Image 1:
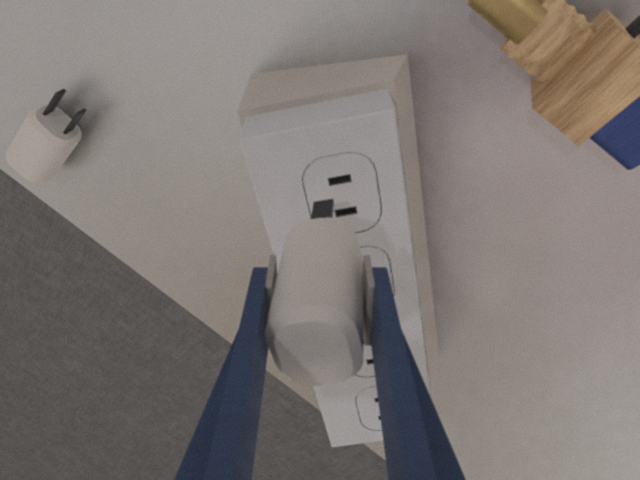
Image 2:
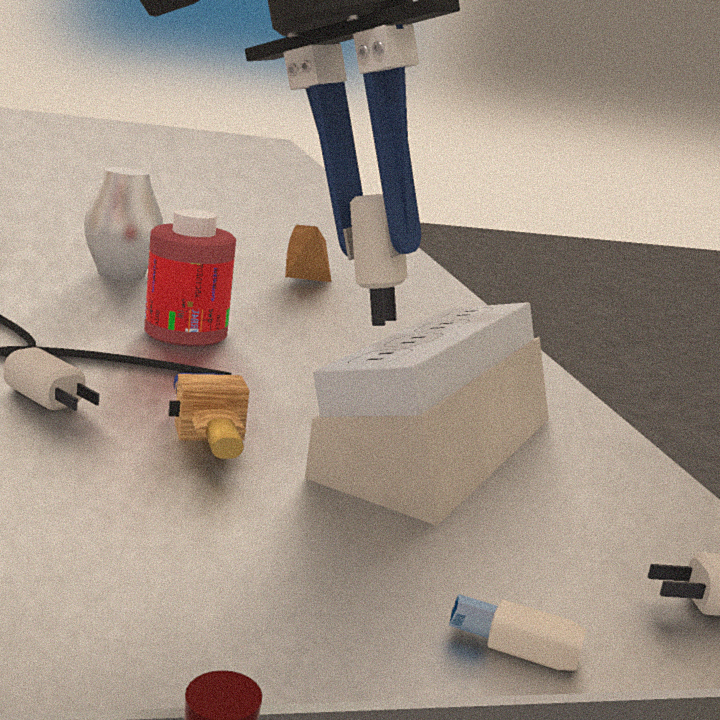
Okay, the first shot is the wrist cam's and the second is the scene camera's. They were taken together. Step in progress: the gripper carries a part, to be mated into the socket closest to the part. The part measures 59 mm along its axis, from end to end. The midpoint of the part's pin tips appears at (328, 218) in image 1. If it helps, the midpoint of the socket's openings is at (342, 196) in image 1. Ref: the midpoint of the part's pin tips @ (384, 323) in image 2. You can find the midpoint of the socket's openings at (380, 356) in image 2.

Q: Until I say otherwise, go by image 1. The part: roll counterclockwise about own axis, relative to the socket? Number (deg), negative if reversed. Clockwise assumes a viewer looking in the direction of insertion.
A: 1

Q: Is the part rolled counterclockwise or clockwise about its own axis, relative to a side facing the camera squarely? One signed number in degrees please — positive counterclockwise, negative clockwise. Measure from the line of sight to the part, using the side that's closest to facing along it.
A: 17

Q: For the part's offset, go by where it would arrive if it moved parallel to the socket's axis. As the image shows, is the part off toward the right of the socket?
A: No

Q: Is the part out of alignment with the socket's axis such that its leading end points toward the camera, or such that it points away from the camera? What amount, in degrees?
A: 1 degree toward

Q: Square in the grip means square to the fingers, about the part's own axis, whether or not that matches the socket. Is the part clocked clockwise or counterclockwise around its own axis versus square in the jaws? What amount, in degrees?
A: 13 degrees counterclockwise

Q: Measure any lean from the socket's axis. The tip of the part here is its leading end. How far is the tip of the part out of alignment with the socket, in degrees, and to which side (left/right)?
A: 5 degrees, right

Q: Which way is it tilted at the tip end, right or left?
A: right

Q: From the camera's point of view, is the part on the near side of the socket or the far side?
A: The near side.

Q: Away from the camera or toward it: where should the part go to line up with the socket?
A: Away from it
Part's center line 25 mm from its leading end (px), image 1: (323, 264)
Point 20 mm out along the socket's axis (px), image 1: (345, 226)
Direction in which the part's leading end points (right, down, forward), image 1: [0.07, -0.56, 0.83]
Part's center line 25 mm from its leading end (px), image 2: (381, 270)
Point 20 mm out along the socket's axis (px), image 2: (374, 314)
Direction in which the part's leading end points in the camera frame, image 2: [0.07, 0.98, 0.21]
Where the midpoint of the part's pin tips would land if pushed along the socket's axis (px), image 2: (389, 356)
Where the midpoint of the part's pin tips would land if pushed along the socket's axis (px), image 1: (327, 195)

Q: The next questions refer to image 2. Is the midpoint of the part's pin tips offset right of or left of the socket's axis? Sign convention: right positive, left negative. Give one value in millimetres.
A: 4.0

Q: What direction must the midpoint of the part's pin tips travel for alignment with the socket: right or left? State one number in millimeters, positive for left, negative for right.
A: 4.0
